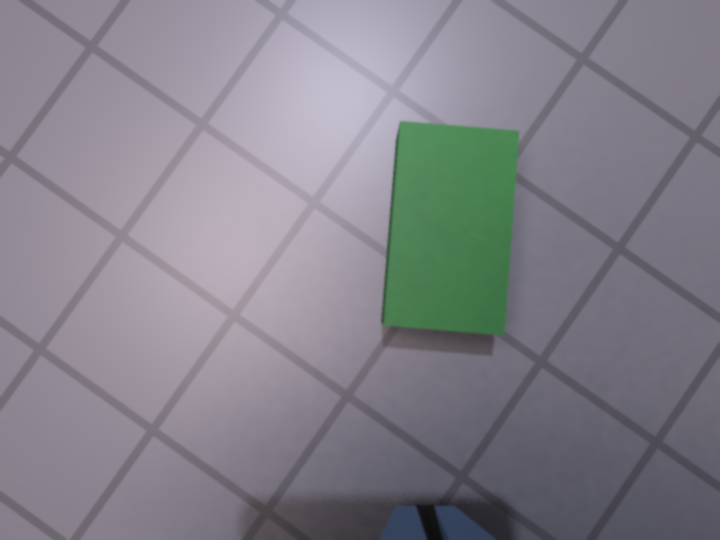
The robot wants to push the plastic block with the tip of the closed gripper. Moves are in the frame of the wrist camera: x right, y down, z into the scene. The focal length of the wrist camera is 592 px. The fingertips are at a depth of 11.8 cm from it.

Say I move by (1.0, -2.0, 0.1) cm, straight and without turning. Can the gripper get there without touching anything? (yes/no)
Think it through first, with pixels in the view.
Path of the gripper's tip: (424, 518) to (475, 416)
Height above the table: 0.8 cm to 0.8 cm
Nothing is in the way.
Answer: yes

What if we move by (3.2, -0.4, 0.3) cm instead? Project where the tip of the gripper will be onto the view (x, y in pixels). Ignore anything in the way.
(577, 495)

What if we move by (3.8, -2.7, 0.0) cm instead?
(614, 385)
